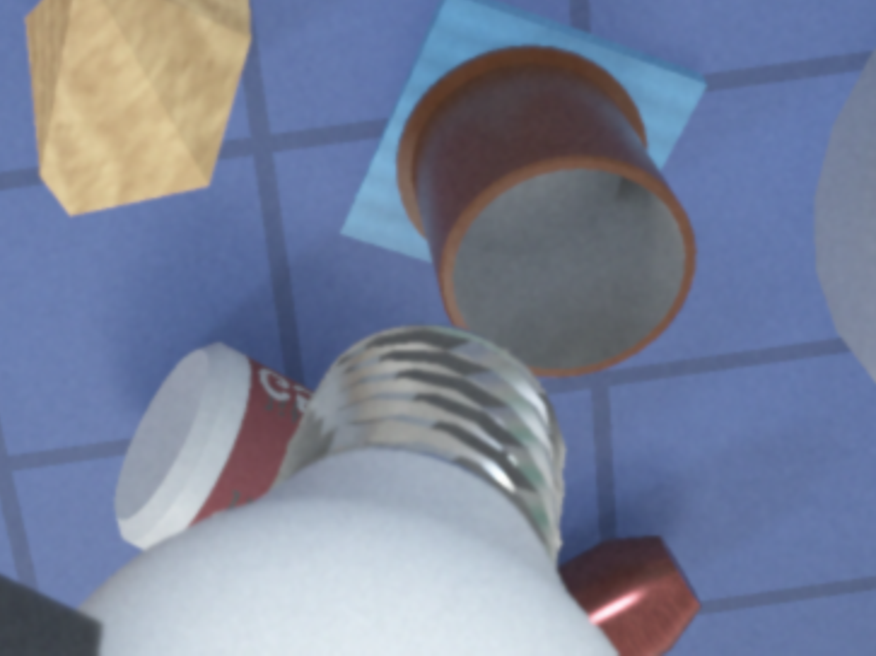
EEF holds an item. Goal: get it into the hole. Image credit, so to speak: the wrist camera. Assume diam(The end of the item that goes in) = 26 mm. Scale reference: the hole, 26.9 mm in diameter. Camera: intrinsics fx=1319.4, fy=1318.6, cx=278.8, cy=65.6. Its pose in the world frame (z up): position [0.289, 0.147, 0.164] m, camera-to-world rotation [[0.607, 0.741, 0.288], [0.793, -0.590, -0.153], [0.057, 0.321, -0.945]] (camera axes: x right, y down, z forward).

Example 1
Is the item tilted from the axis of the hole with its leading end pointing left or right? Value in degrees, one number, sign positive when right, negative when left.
11

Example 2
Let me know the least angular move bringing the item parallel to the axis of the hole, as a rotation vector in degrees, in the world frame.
[-7, 16, 1]

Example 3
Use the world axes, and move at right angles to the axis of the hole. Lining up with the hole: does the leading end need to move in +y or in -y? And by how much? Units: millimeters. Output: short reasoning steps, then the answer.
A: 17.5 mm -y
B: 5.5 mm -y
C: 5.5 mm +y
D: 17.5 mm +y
Move right ≈ 19.0 mm, along [0.32, 0.95, 0.05]
Move away from the camera ≈ 1.6 mm, along [0.95, -0.32, -0.06]
y: 19.0 × 0.95 + 1.6 × -0.32 = 17.5 mm
Final answer: D

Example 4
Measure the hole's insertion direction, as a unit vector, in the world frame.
[-0.04, 0.07, -1.00]

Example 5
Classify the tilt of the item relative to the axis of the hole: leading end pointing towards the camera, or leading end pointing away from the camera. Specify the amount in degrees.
away, 13°

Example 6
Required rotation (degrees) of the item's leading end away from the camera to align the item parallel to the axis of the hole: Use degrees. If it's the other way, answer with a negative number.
-13

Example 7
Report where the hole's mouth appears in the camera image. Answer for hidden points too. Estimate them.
[568, 272]

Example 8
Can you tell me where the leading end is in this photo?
[434, 434]

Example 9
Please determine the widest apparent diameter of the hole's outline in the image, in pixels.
235 px

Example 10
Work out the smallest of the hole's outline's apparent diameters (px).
195 px

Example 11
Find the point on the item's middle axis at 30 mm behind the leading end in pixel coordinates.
[389, 624]

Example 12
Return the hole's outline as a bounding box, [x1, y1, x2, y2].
[452, 169, 684, 369]

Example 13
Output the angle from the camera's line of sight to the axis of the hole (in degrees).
35°

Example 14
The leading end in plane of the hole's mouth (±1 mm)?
no

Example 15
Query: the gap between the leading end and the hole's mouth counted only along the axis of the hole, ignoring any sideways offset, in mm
22.6 mm

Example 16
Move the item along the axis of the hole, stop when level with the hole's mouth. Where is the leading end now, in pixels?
[407, 308]

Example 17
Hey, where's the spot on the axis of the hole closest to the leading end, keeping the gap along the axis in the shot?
[621, 393]
